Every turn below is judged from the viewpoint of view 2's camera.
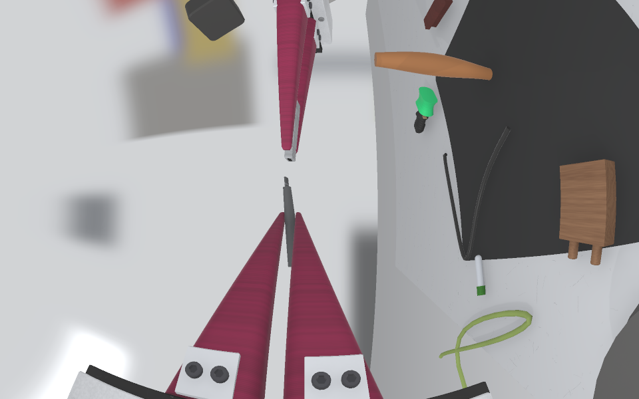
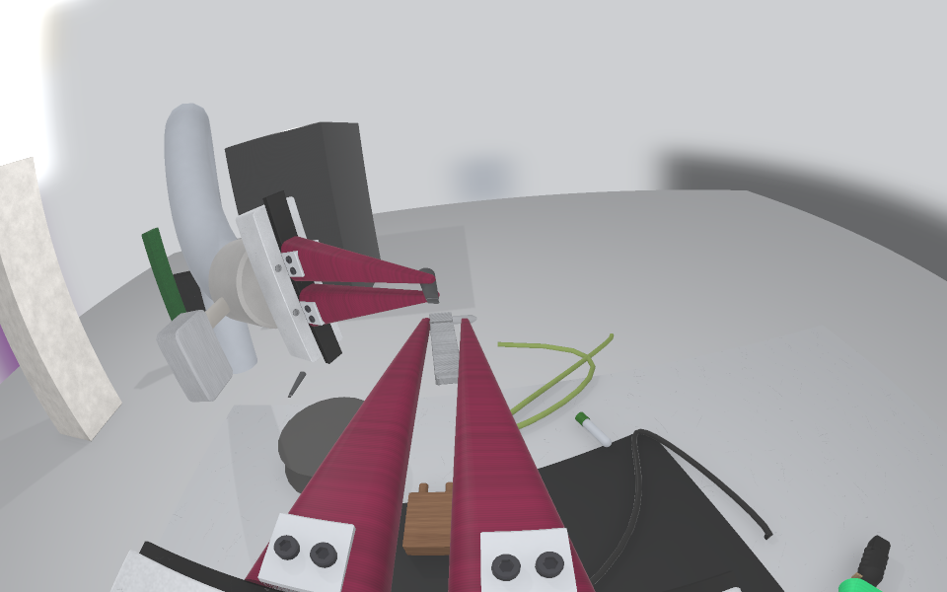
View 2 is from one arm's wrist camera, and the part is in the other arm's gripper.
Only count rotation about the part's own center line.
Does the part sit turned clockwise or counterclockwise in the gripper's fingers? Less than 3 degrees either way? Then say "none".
Clockwise

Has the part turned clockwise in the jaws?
Yes
